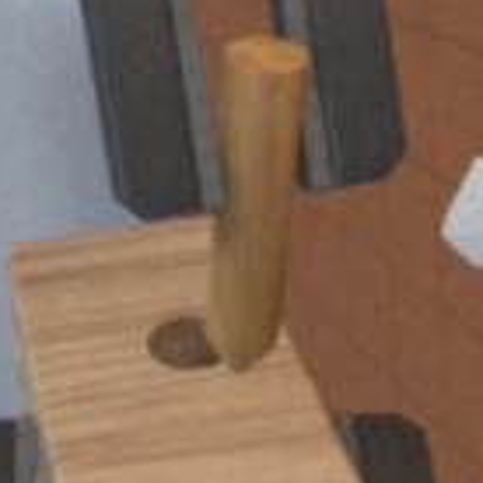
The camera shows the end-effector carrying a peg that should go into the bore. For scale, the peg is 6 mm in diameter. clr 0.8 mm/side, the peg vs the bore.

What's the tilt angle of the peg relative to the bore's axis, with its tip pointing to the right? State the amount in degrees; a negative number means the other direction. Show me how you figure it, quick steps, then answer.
Tip at (238, 367)
20 mm back along its center line: (257, 158)
If it were straight, that would be at (241, 160)
The difference has a component of 16.3 px to the right
At about 13.41 px/mm, that's 16.3 / 13.41 = 1.2 mm
Its rear end leans asin(1.2 / 20) = 3° that way, so its tip points to the left
Answer: -3

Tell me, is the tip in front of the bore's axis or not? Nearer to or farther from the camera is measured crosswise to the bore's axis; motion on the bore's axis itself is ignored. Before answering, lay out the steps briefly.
Tip at (238, 367), bore at (190, 342)
Gap along the axis ≈ 0.2 mm
Pushed straight in, it lands at (238, 369)
Its miss has a component of 26.8 px toward the viewer
Scale that way ≈ 7.48 px/mm
Offset = 26.8 / 7.48 = 3.6 mm
Answer: yes

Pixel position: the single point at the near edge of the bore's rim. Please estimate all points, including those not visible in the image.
(189, 370)

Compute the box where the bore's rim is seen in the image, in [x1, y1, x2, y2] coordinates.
[146, 316, 233, 370]

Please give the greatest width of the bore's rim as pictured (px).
88 px

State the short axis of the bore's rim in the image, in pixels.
54 px

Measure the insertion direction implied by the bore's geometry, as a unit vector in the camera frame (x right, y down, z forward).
[0.05, 0.83, 0.56]

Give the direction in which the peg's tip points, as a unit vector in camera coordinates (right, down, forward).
[-0.01, 0.84, 0.54]

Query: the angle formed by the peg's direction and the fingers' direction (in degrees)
30 degrees
